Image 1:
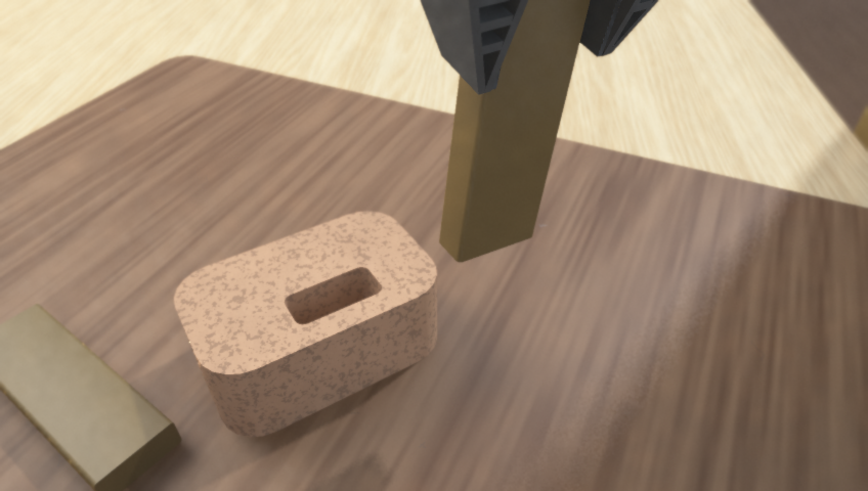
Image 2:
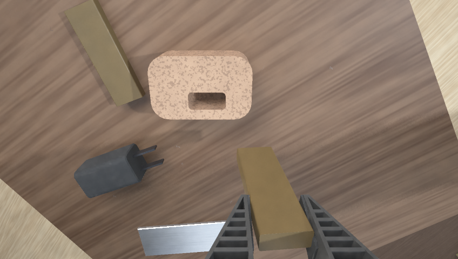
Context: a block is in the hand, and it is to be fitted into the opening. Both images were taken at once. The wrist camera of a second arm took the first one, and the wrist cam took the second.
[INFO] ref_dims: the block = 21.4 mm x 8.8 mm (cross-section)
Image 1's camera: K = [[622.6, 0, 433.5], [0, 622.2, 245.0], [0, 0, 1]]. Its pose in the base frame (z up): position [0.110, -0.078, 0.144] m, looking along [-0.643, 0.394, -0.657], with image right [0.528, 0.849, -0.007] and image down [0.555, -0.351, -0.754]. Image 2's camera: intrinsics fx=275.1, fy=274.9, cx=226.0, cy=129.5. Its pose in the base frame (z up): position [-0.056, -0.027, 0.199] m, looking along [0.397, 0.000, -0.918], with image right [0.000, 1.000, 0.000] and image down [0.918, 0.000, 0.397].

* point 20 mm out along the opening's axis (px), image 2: (204, 111)
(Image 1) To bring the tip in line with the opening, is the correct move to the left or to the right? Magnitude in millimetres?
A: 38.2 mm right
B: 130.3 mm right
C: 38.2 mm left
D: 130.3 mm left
C
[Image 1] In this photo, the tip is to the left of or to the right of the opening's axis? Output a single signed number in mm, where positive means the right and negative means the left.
38.2
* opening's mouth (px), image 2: (206, 101)
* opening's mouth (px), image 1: (333, 294)
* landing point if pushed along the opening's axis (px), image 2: (250, 136)
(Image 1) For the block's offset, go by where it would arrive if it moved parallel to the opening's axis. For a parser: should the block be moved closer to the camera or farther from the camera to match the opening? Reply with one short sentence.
It should be moved farther from the camera.
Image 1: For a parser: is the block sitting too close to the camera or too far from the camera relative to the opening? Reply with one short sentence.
It is too close to the camera.
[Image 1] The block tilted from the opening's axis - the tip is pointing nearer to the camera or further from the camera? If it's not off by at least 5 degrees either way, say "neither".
neither
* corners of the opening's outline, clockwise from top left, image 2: (187, 92), (225, 92), (225, 109), (188, 109)
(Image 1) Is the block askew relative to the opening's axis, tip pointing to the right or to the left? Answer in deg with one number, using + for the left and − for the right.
6
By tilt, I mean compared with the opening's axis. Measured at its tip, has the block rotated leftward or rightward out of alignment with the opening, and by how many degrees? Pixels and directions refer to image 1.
Leftward, 6°
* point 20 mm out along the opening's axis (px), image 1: (324, 236)
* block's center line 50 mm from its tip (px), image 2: (274, 209)
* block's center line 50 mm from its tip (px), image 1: (526, 23)
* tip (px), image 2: (254, 153)
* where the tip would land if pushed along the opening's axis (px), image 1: (481, 310)
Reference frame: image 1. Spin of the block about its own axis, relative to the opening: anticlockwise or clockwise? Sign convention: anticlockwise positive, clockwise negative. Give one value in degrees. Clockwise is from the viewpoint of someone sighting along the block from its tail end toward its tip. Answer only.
0
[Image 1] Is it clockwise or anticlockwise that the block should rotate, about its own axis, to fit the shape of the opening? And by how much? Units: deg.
0 degrees
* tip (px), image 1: (486, 238)
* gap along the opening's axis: 24.3 mm
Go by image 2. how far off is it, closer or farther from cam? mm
farther, 26.6 mm
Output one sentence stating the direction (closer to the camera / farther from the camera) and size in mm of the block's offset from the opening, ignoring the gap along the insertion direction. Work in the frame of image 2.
The block is 26.6 mm farther from the camera.
